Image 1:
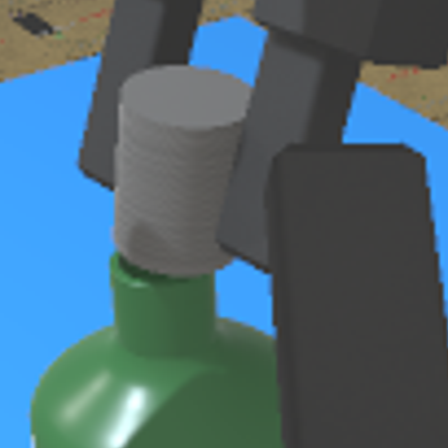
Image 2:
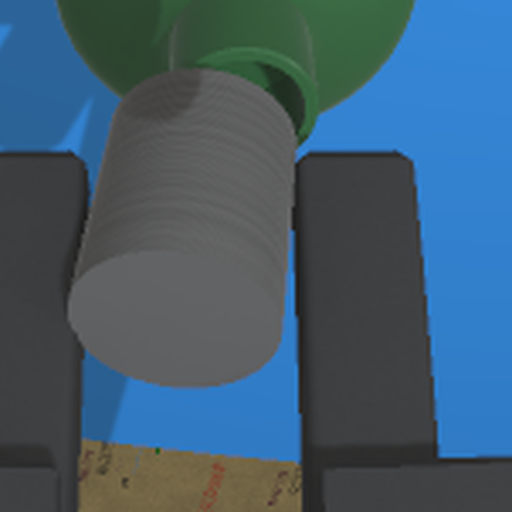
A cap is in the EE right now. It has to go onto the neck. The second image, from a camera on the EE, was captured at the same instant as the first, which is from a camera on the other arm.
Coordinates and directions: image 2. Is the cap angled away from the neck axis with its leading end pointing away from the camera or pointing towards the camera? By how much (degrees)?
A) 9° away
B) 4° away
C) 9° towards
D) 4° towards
D
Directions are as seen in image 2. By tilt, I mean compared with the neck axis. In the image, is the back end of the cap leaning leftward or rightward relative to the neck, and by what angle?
Leftward, 7°
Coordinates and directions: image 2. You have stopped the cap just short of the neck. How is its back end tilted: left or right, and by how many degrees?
Left, 7°
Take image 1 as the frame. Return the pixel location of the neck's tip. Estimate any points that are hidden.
(160, 258)
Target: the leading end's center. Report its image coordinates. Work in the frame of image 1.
(177, 240)
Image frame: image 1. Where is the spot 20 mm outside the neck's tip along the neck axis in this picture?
(152, 155)
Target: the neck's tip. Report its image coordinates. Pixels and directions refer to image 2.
(244, 111)
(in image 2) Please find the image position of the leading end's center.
(203, 140)
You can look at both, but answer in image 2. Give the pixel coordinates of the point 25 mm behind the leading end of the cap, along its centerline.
(177, 303)
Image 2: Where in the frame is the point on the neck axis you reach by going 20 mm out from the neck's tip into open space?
(250, 222)
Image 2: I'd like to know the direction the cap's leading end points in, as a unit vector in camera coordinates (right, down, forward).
[0.11, -0.66, 0.74]
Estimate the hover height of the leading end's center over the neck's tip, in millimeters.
5.6 mm
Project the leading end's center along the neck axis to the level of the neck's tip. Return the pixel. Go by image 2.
(203, 111)
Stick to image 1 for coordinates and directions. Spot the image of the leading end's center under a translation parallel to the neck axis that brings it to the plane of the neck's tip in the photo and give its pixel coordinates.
(179, 268)
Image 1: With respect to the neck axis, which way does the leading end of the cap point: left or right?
Left
